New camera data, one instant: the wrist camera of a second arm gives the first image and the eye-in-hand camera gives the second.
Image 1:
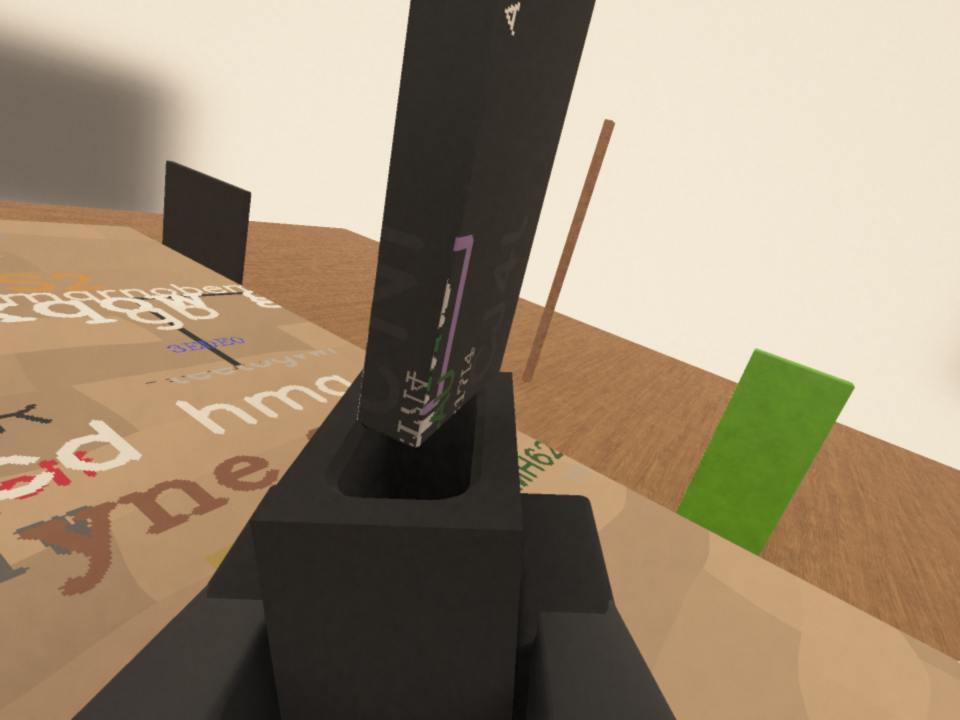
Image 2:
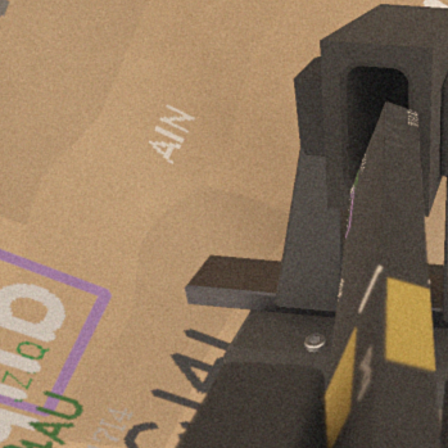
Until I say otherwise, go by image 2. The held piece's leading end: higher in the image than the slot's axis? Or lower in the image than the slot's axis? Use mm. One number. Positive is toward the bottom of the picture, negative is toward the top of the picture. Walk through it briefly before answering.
Tip at (383, 150), slot at (376, 133)
Gap along the axis ≈ 3.8 mm
Pushed straight in, it lands at (388, 143)
Its miss has a component of 9.8 px toward the bottom of the picture
Scale that way ≈ 5.22 px/mm
Offset = 9.8 / 5.22 = 1.9 mm
So: 1.9

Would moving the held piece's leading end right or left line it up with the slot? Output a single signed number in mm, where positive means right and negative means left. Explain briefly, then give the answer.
Tip at (383, 150), slot at (376, 133)
Gap along the axis ≈ 3.8 mm
Pushed straight in, it lands at (388, 143)
Its miss has a component of 10.8 px right
Scale that way ≈ 5.41 px/mm
Offset = 10.8 / 5.41 = 2.0 mm
So: -2.0

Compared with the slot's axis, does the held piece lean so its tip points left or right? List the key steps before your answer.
Tip at (383, 150)
50 mm back along its center line: (375, 350)
If it were straight, that would be at (282, 310)
The difference has a component of 85.4 px right
At about 9.07 px/mm, that's 85.4 / 9.07 = 9.4 mm
Its back end leans asin(9.4 / 50) = 11° that way, so its tip points left
So: Left

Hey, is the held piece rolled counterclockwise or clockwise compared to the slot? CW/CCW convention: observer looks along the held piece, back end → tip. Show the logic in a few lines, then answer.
Across its tip, its midline runs from (370, 145) to (396, 154)
Matched to the slot, that would run from (369, 150) to (397, 150)
So it's rolled about 21° clockwise
So: Clockwise

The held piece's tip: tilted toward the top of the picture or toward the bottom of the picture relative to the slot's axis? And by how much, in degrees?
Up, 6°

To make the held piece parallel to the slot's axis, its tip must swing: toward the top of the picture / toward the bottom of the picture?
Down

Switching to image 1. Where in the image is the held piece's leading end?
(437, 397)

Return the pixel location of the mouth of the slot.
(419, 424)

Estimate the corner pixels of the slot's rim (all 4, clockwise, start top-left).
(388, 379), (479, 382), (468, 494), (326, 489)

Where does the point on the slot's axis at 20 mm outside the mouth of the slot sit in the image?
(415, 221)

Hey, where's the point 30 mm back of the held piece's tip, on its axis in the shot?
(511, 36)

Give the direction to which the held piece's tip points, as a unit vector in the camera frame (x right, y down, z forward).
[-0.21, 0.88, 0.42]

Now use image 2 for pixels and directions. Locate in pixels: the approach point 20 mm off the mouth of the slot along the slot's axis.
(347, 174)

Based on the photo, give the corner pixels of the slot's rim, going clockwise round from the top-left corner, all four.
(344, 66), (408, 70), (407, 195), (348, 190)

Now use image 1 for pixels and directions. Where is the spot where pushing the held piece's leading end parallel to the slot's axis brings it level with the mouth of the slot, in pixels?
(437, 433)
